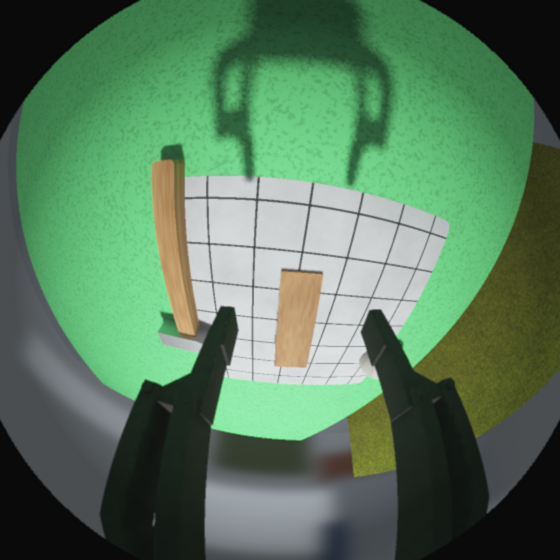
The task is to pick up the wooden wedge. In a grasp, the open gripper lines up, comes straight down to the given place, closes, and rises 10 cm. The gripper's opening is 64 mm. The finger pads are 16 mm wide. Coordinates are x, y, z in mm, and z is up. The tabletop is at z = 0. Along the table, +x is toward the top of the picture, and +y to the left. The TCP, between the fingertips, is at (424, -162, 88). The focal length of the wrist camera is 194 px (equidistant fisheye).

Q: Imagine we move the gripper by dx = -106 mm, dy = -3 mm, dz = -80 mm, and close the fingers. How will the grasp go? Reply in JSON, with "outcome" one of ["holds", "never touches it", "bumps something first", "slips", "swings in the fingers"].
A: {"outcome": "holds"}

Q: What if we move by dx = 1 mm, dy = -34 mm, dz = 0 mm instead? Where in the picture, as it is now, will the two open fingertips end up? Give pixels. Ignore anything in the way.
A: (306, 319) and (415, 316)

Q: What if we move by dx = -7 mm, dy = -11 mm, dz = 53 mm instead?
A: (245, 435) and (411, 420)

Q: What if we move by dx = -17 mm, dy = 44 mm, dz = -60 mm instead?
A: (204, 279) and (281, 282)

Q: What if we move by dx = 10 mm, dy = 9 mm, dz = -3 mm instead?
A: (218, 298) and (350, 302)
